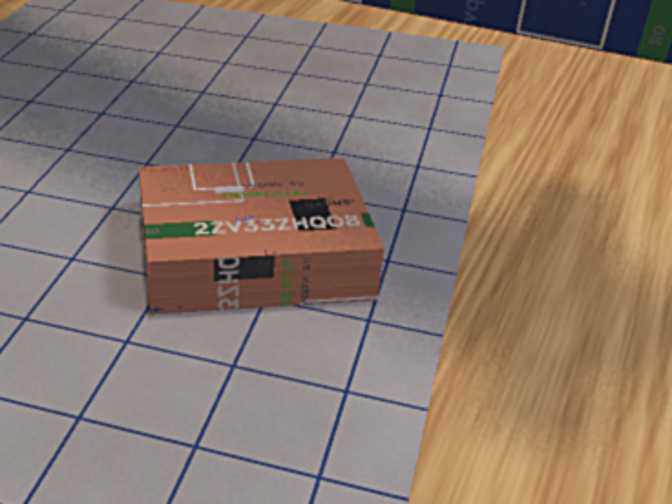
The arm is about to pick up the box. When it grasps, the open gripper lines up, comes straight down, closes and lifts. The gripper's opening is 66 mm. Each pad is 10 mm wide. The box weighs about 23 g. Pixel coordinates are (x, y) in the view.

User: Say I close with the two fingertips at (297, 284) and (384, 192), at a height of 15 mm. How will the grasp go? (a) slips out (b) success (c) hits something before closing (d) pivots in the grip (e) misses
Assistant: a
